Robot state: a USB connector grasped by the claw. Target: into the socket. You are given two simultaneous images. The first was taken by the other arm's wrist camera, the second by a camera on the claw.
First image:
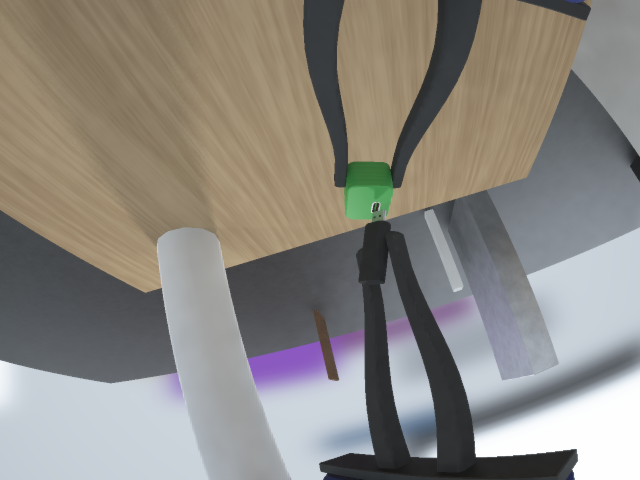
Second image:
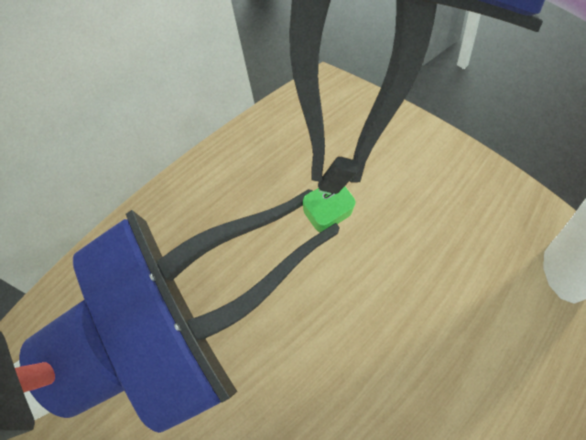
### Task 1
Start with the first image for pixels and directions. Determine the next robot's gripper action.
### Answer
Tilt the USB connector's rear end 11° right and 10° towards the camera, pivoting on its tip. Turn it 41° counterclockwise, as seen from its rear end. Move the USB connector 1.7 mm left and 3.1 mm away from the camera. Then guide it straight in.

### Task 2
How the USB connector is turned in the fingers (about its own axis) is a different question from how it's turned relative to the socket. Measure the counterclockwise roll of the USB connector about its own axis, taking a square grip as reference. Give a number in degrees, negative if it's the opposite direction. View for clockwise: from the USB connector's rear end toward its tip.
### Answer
-7
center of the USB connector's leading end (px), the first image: (379, 211)
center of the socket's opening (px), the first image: (375, 207)
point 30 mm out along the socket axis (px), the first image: (380, 260)
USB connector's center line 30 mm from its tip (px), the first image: (372, 270)
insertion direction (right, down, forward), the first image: [0.00, -0.86, 0.51]
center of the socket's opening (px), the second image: (329, 193)
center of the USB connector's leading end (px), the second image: (324, 191)
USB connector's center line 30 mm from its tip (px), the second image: (343, 169)
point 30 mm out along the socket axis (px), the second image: (334, 170)
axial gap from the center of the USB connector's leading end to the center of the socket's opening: 4.6 mm
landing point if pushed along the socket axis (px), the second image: (324, 194)
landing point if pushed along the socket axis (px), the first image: (378, 203)
